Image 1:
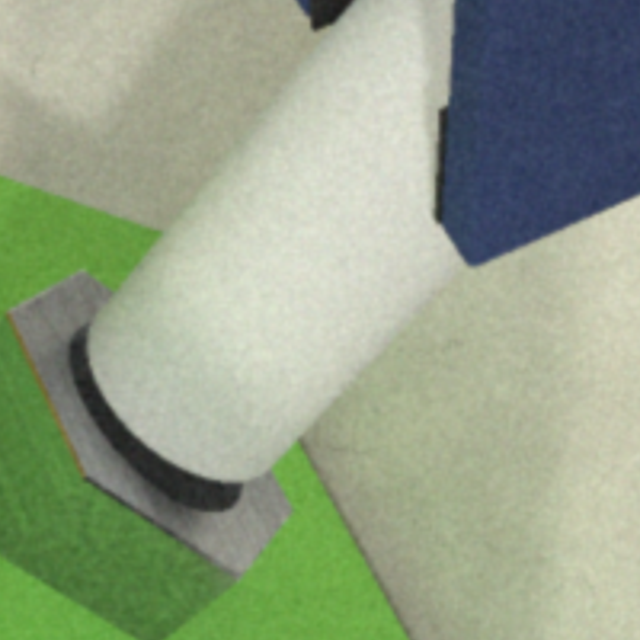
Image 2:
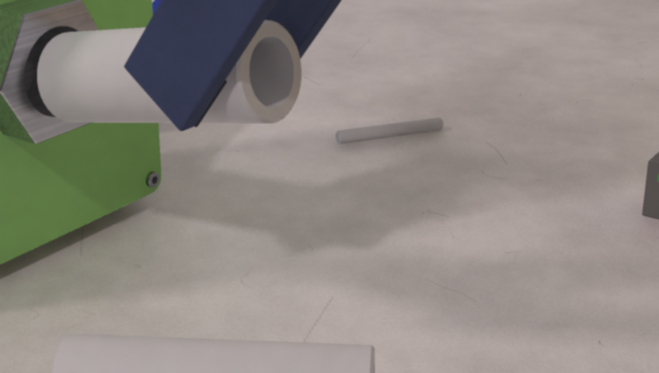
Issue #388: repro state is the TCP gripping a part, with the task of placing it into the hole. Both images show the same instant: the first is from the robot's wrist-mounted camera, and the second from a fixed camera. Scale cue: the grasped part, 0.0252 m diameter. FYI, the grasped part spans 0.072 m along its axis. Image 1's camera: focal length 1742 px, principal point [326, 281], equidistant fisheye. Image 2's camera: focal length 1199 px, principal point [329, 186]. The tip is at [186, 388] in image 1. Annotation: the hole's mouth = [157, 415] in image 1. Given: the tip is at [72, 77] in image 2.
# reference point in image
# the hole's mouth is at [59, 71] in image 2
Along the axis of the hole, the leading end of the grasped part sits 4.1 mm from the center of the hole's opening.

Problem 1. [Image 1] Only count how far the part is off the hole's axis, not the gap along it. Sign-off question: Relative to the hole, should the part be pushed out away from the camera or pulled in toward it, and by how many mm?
In toward the camera, 1 mm
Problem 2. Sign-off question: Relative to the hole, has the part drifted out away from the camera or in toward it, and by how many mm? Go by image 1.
Out away from the camera, 1 mm
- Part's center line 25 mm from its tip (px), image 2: [136, 75]
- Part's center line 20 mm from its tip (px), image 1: [292, 268]
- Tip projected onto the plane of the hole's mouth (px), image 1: [161, 410]
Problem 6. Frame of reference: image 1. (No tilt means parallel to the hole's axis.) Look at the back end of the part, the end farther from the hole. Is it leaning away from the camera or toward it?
Toward it
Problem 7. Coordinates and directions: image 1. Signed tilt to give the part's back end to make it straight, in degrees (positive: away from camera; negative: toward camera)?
+10°
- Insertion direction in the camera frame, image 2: [-0.82, -0.23, 0.53]
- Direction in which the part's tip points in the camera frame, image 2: [-0.81, -0.04, 0.59]
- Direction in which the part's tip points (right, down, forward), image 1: [-0.59, 0.65, 0.48]
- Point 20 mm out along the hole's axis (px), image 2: [111, 84]
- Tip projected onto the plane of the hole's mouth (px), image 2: [62, 74]
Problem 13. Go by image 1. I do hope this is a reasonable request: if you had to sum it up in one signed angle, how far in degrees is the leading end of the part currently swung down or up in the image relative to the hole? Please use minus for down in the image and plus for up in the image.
-6°
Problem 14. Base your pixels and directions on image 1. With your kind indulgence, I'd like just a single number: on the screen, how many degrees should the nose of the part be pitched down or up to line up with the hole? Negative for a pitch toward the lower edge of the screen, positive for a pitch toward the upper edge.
+6°
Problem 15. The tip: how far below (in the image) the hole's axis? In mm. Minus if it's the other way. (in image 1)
0
